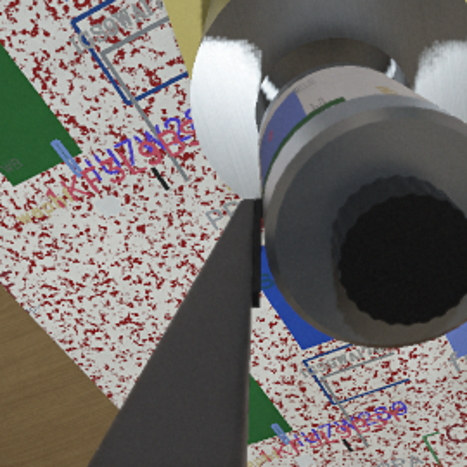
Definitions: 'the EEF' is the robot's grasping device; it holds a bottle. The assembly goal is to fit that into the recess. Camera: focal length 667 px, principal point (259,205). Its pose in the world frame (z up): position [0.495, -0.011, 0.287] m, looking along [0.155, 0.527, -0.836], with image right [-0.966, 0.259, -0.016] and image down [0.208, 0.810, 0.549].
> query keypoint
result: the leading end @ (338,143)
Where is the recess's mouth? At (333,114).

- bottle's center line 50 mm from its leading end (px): (365,188)
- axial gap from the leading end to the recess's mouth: 21 mm
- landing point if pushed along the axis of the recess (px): (333,115)

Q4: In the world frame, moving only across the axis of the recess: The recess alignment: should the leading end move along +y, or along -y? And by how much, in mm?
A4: 0 mm

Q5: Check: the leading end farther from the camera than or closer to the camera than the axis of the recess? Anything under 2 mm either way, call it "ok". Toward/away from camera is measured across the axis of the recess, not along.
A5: ok

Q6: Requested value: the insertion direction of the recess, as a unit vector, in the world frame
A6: [0.00, 0.00, -1.00]

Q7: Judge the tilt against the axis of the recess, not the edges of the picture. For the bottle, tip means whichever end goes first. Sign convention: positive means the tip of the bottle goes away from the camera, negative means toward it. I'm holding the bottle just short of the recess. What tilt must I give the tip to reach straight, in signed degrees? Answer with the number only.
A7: -14.7

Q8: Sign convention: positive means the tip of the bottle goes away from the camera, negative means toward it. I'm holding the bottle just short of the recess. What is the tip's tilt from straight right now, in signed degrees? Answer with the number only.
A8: 14.7

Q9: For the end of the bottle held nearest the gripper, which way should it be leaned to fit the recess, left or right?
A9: left

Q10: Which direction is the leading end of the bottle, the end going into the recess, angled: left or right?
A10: left
